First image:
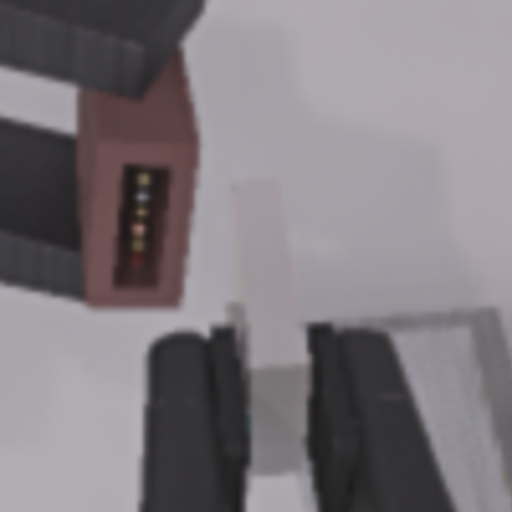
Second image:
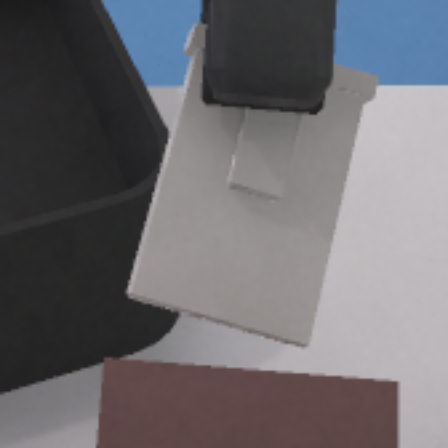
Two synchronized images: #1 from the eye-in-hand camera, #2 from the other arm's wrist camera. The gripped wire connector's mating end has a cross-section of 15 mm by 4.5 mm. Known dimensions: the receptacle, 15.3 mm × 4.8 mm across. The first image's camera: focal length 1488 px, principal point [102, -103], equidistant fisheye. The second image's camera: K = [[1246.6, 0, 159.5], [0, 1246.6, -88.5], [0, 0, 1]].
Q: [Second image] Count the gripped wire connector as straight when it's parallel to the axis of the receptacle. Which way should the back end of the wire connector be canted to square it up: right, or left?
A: It should be canted left.
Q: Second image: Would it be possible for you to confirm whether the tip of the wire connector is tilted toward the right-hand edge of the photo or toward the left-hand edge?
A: It is tilted toward the left-hand edge.
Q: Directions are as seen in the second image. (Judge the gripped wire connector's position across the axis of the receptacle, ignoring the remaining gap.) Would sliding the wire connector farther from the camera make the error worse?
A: Yes
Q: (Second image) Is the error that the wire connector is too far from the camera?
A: Yes
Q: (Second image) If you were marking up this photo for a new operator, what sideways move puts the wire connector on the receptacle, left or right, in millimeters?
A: Right, 2.7 mm
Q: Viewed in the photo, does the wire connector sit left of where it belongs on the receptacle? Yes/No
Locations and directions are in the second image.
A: Yes
